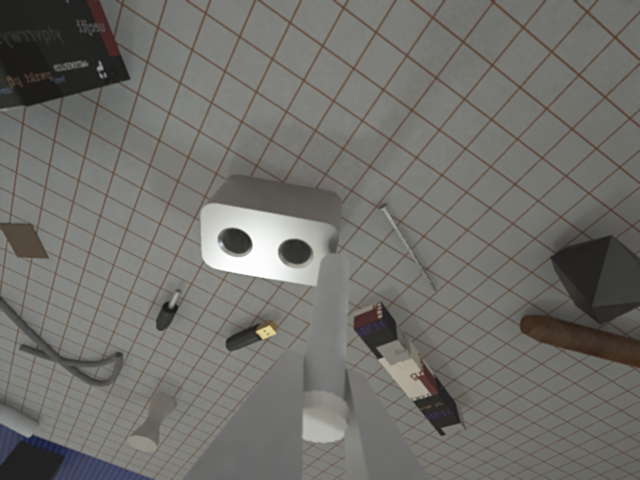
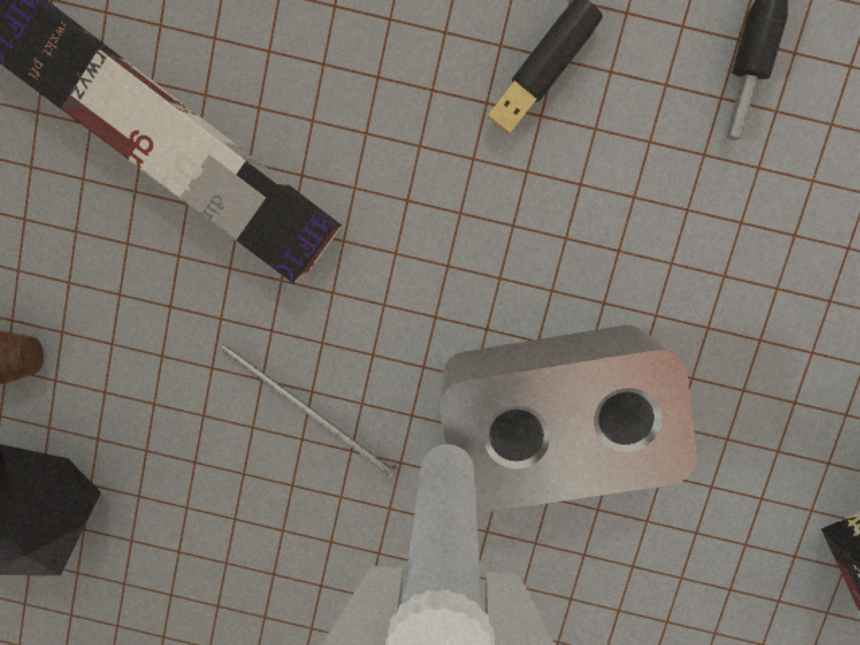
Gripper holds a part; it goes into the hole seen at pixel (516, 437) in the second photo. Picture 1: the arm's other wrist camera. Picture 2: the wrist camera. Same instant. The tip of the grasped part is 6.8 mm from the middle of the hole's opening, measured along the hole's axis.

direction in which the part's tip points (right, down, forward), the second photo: [0.04, -0.18, 0.98]

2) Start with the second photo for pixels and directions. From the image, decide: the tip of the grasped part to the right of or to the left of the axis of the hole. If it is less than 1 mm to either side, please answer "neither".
left

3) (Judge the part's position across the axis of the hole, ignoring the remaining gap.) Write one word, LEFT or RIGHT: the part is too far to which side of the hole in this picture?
LEFT

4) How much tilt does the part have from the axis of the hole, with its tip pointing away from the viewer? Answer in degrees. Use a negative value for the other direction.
0

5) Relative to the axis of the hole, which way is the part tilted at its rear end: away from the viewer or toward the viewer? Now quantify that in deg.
0°
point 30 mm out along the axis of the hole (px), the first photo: [284, 294]
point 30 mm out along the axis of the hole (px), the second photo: [527, 482]
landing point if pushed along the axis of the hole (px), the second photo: [447, 458]
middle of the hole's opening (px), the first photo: [295, 253]
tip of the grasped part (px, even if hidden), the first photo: [334, 264]
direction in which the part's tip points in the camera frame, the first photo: [0.10, -0.52, 0.85]
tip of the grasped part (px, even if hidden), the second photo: [447, 468]
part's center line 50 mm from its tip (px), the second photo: [443, 568]
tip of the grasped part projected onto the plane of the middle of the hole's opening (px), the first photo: [335, 256]

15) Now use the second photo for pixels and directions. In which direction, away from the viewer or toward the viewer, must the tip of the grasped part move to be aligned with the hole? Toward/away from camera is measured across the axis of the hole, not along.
toward

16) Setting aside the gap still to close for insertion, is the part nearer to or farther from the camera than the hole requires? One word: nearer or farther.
farther

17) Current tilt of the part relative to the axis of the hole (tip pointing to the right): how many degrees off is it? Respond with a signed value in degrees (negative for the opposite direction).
0

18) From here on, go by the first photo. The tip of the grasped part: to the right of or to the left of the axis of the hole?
right

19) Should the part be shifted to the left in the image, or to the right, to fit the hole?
It should be shifted to the left.
